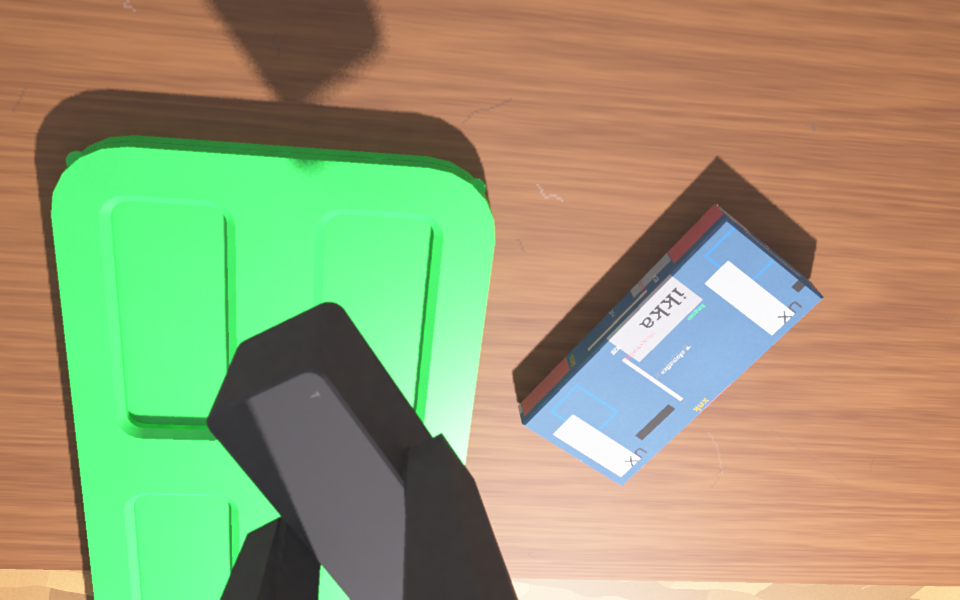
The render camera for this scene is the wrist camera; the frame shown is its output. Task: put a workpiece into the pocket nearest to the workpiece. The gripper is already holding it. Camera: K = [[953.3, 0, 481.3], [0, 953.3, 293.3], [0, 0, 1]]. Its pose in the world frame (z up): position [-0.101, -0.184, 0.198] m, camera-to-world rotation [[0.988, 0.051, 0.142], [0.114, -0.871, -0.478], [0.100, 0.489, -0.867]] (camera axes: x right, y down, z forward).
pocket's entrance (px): [372, 336]
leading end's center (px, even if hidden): [368, 437]
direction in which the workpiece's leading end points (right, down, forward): [0.00, -0.48, 0.88]
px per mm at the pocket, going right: 4.3
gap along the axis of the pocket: 45 mm
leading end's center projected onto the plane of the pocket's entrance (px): [368, 315]
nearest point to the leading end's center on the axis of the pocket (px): [373, 460]
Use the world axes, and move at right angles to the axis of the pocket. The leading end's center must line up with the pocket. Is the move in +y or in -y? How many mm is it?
6 mm -y
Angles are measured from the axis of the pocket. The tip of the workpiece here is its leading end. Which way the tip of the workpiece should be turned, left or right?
It should be turned to the left.
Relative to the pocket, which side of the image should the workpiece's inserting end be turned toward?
Left
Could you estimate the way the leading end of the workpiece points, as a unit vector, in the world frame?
[0.10, 0.00, -0.99]
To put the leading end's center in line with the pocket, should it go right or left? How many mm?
1 mm right
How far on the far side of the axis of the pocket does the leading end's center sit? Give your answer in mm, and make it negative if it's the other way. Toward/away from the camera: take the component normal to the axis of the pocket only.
-6
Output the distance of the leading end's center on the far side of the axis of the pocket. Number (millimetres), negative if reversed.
-6
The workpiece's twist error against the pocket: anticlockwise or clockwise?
The twist error is anticlockwise.
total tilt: 6°
